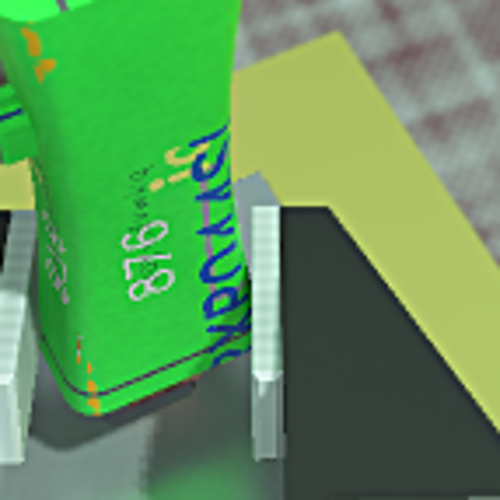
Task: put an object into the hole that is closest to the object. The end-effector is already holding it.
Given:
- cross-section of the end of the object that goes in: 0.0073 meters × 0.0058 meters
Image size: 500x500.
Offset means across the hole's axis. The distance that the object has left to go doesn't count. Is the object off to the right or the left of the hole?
It's off to the right.
